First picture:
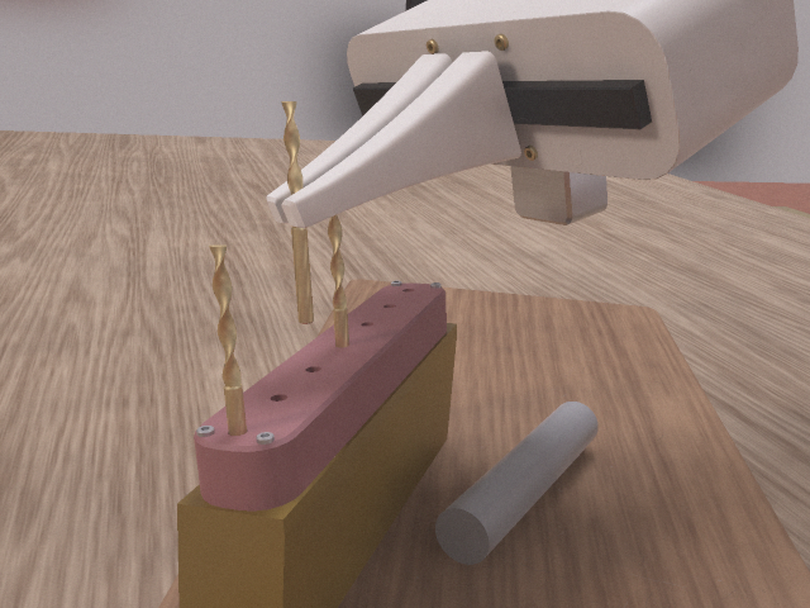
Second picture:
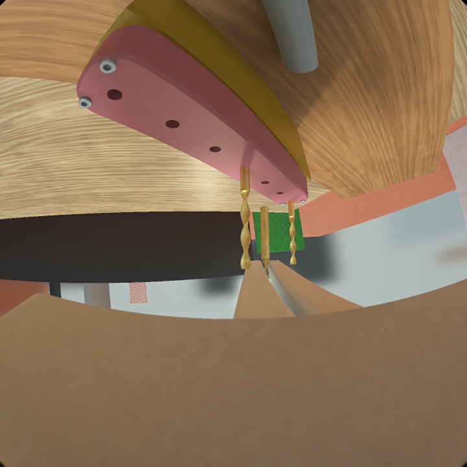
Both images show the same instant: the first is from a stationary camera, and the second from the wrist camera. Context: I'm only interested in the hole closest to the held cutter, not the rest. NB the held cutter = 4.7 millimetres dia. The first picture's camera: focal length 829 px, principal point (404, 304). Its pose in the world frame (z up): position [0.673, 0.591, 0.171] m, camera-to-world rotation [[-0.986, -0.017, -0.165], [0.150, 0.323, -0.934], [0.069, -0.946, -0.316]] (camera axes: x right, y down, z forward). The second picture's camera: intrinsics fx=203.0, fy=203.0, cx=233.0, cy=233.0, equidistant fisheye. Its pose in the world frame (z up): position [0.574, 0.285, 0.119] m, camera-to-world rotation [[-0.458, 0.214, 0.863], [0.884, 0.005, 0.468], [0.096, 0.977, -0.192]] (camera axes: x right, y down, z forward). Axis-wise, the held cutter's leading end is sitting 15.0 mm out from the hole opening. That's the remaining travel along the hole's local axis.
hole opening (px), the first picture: (313, 369)
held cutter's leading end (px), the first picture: (306, 322)
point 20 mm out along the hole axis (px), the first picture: (308, 306)
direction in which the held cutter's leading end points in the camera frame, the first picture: [0.04, 0.96, 0.28]
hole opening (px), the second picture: (265, 182)
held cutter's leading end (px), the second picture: (264, 207)
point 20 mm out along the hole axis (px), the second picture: (266, 215)
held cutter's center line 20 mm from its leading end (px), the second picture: (265, 242)
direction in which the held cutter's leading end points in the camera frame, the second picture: [0.00, -0.99, 0.13]
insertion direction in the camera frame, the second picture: [0.00, -0.99, 0.13]
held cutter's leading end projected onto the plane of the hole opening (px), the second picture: (263, 182)
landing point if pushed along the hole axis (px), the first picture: (310, 368)
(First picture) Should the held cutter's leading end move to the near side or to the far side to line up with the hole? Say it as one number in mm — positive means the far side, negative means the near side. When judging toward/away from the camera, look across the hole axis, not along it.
-0.8
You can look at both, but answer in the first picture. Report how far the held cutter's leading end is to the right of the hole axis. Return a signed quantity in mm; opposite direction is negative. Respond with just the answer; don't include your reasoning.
-1.0
